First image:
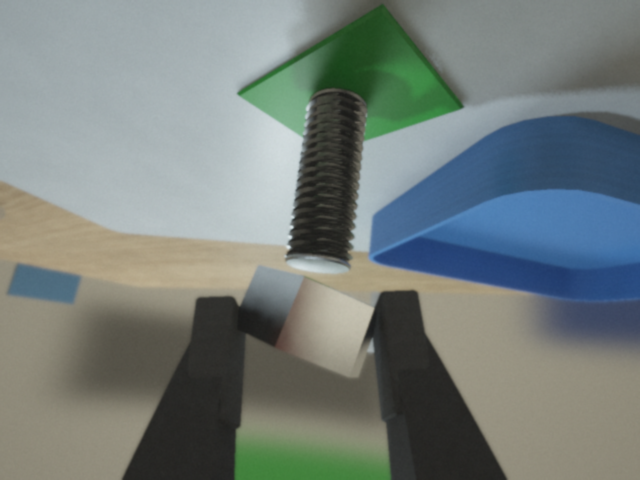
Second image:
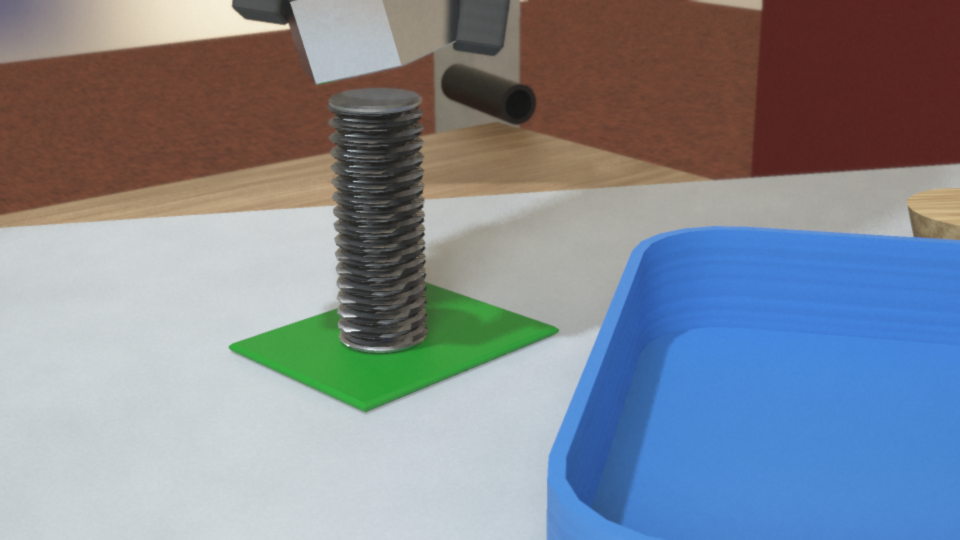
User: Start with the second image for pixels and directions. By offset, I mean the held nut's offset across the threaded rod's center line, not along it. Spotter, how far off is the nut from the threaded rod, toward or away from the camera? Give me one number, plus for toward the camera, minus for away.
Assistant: -4 mm
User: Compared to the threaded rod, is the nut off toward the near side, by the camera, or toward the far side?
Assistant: Toward the far side, 4 mm.
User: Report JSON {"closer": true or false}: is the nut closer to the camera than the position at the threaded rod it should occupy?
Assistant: {"closer": false}
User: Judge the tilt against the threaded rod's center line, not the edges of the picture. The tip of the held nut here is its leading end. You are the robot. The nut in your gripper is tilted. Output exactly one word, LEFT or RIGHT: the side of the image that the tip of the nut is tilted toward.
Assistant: RIGHT
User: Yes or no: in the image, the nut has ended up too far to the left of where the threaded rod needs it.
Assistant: No
